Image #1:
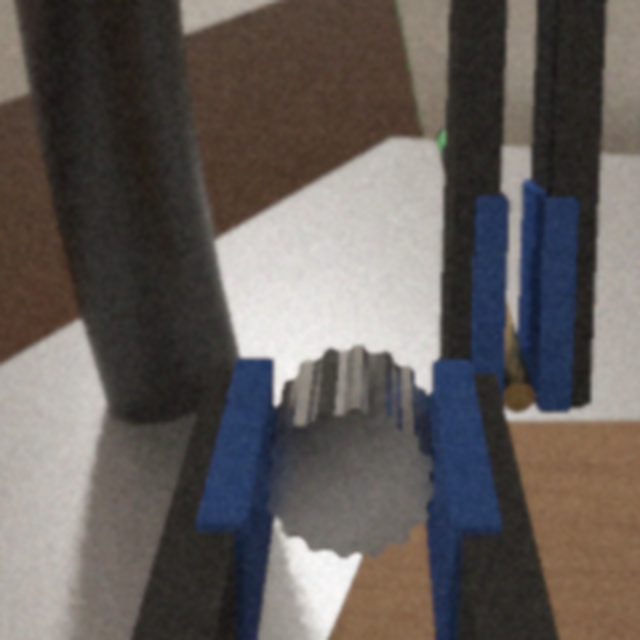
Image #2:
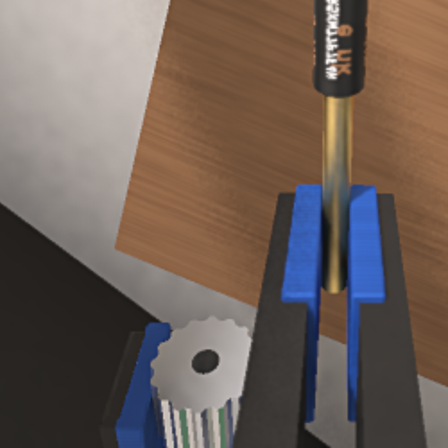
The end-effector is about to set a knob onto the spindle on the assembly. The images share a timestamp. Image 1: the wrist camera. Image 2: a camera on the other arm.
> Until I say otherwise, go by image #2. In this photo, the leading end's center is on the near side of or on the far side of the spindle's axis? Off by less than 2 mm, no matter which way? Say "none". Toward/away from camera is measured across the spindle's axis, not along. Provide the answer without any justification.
near side
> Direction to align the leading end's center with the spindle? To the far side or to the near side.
far side
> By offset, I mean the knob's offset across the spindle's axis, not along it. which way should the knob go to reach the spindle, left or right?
right
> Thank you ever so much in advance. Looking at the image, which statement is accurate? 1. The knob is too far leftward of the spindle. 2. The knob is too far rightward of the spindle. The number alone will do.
1
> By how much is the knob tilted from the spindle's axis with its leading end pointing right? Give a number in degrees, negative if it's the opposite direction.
+1
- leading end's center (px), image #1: (353, 414)
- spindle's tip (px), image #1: (518, 398)
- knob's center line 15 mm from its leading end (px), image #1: (349, 473)
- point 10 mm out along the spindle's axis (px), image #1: (526, 431)
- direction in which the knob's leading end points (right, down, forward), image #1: [-0.01, -0.26, 0.97]
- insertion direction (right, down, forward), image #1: [-0.03, -0.26, 0.97]
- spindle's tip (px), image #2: (334, 282)
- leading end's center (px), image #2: (205, 361)
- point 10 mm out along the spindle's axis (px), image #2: (333, 313)
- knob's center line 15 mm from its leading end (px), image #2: (209, 404)
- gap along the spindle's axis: 17.0 mm
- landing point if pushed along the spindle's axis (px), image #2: (200, 308)
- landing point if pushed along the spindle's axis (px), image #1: (355, 358)
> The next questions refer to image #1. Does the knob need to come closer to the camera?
No.
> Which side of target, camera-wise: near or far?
Near.
